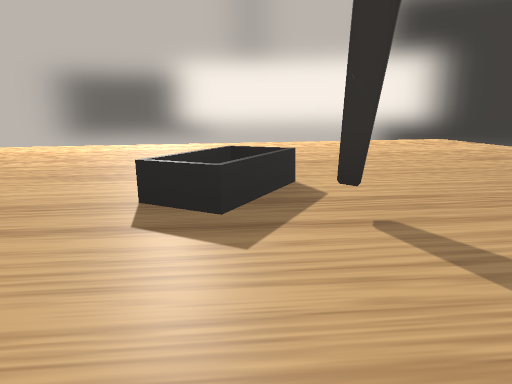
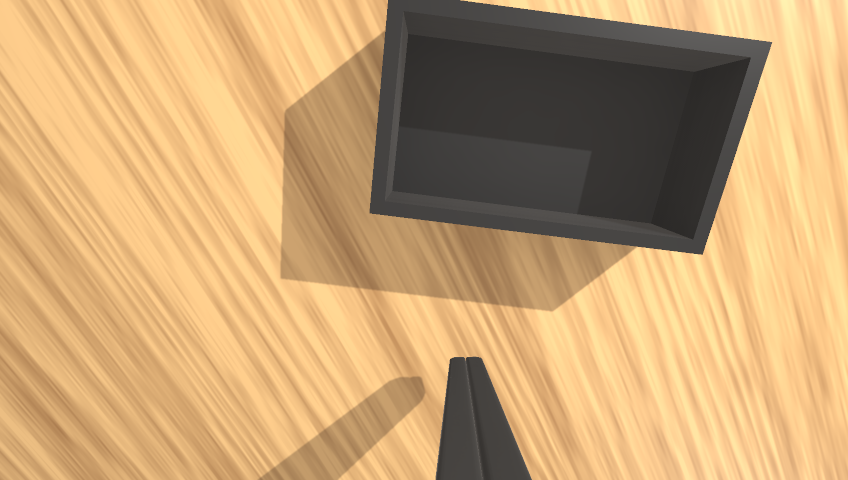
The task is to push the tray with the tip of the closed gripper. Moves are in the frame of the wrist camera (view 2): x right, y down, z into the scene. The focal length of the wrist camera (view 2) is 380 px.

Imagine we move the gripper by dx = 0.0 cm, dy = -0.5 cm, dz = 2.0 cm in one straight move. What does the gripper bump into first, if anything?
The table

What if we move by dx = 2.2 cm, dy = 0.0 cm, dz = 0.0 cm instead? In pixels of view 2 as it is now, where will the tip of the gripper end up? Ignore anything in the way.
(529, 367)
